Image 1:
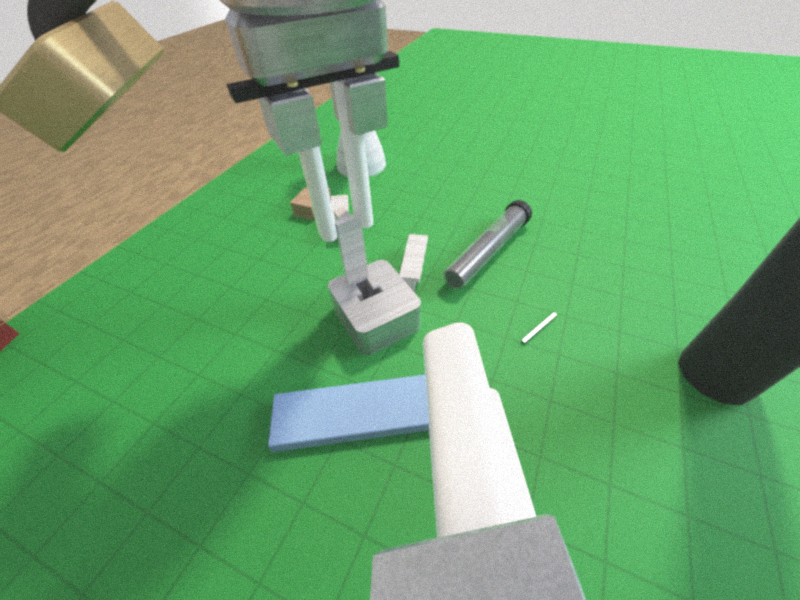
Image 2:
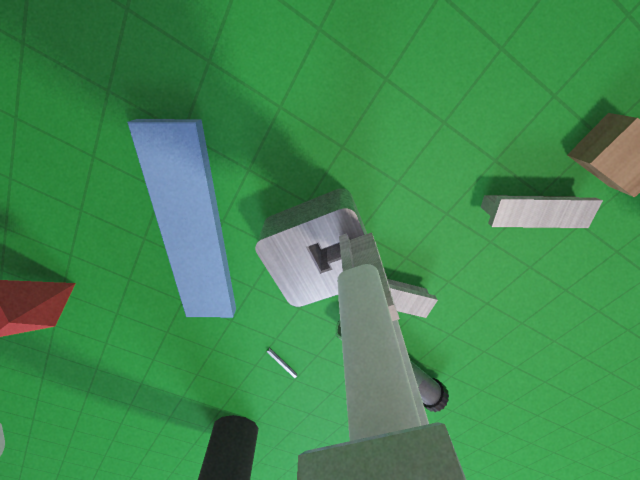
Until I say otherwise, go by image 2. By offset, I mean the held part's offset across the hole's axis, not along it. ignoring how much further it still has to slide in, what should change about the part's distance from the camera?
make it farther
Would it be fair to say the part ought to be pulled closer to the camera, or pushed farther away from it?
pushed
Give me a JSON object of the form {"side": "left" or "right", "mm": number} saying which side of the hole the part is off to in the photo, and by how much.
{"side": "right", "mm": 16.6}
